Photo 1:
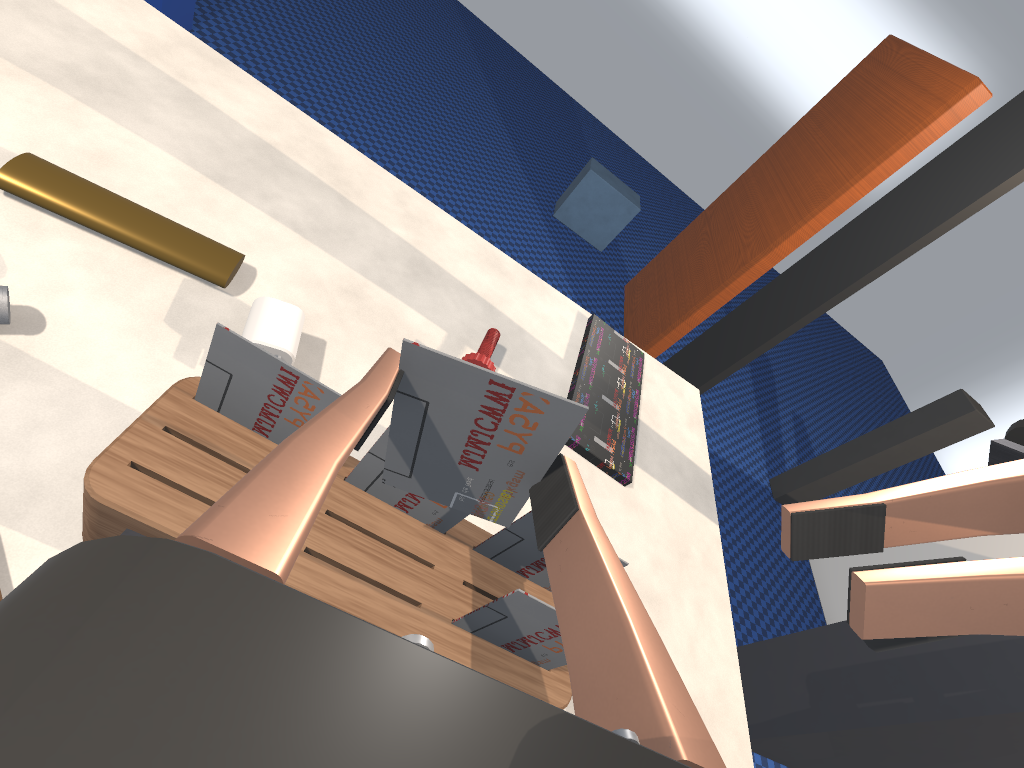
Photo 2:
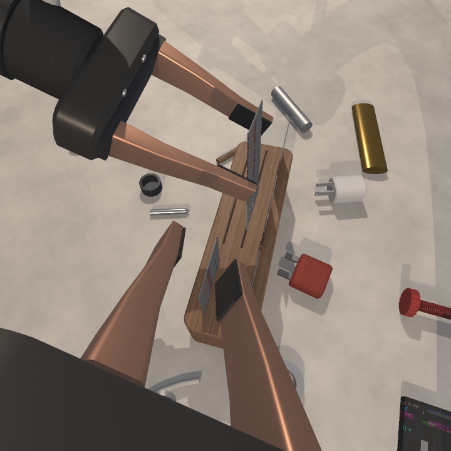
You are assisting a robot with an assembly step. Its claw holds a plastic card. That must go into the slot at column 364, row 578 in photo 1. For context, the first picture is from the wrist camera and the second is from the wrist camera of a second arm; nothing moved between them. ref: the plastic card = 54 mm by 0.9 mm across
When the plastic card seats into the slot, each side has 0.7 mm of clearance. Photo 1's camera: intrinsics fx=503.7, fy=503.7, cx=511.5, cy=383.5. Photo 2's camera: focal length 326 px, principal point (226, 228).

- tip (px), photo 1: (445, 504)
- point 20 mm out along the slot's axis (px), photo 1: (383, 563)
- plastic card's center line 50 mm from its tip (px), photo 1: (470, 441)
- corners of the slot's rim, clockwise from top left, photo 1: (306, 546), (421, 603), (419, 608), (303, 551)
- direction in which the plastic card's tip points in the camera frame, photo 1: [-0.26, 0.60, 0.76]
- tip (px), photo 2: (252, 209)
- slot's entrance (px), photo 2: (230, 219)
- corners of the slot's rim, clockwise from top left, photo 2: (235, 197), (237, 198), (224, 243), (222, 243)
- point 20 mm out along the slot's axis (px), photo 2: (230, 209)
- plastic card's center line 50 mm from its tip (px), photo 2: (254, 159)
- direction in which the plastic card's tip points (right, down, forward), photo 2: [0.03, 0.72, 0.69]
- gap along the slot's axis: 43 mm
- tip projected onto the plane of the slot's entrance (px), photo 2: (249, 231)
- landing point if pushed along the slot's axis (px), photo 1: (401, 541)

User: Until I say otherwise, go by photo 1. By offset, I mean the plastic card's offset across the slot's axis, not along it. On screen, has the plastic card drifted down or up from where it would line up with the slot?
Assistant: Up

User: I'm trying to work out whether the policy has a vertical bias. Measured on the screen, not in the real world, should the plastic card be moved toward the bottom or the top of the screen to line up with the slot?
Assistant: Bottom

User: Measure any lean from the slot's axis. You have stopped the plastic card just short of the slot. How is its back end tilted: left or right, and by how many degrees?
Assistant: Left, 18°

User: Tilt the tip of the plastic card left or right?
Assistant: Left

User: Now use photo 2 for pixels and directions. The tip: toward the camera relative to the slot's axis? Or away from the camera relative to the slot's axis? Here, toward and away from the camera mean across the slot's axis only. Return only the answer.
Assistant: toward

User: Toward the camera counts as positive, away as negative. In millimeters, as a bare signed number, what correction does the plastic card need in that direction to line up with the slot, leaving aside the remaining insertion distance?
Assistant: -12

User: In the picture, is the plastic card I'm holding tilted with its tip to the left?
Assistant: No

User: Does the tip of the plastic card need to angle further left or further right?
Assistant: Further left
